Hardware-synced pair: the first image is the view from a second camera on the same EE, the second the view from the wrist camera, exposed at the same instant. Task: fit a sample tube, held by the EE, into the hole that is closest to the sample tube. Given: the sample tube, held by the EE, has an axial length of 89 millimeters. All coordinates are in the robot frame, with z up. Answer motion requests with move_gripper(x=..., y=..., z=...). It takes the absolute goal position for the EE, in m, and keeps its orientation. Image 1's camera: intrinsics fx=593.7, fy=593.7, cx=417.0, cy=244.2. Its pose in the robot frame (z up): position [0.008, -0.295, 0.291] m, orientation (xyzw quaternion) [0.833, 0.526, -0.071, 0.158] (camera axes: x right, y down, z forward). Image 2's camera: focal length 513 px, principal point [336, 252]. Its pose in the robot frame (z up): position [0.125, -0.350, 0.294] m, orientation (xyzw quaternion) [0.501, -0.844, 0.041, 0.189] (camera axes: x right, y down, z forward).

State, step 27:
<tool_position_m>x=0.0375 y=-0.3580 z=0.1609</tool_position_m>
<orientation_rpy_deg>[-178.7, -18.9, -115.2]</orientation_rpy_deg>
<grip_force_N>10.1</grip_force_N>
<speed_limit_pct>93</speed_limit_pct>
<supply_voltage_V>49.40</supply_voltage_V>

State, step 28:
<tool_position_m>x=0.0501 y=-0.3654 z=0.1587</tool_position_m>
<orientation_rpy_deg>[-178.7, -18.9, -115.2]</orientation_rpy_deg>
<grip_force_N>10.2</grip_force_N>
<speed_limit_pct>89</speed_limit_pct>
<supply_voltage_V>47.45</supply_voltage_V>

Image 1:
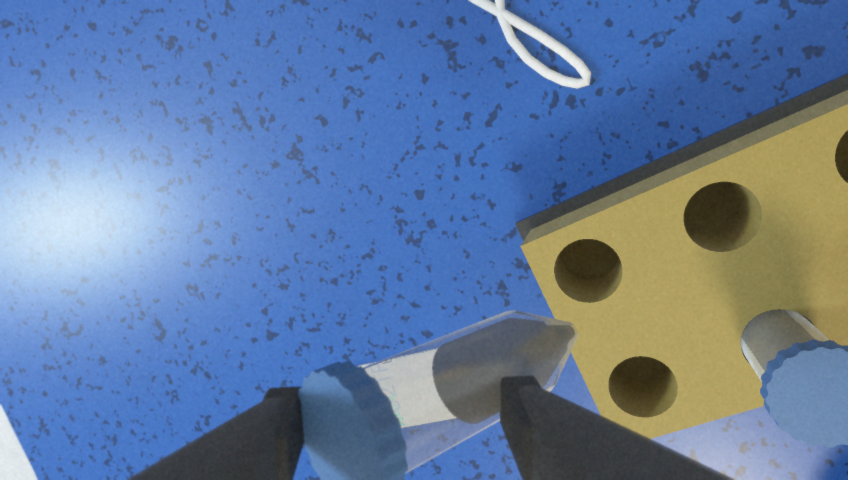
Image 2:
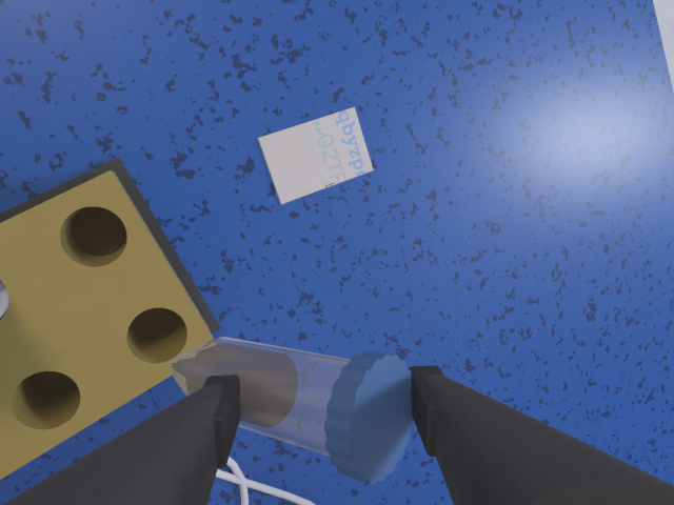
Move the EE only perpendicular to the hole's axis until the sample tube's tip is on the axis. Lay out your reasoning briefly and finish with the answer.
Now at x=0.0501 y=-0.3654 z=0.1587
Move by x=-0.0029 y=0.0065 z=0.0000
x: 0.0501 - 0.0029 = 0.0472
y: -0.3654 + 0.0065 = -0.3589
z: 0.1587 + 0.0000 = 0.1587
=> move_gripper(x=0.0472, y=-0.3589, z=0.1587)

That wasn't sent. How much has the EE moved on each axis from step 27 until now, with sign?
x=0.0126 y=-0.0074 z=-0.0022

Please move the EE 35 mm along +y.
move_gripper(x=0.0501, y=-0.3304, z=0.1587)
